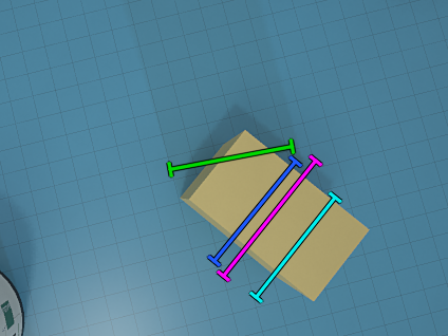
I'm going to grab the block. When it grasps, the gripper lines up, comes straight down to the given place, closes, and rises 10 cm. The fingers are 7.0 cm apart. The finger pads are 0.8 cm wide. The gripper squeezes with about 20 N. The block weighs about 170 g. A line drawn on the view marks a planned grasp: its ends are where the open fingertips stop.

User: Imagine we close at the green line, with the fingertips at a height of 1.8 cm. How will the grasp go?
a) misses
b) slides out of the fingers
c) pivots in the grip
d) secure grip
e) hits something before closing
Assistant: b
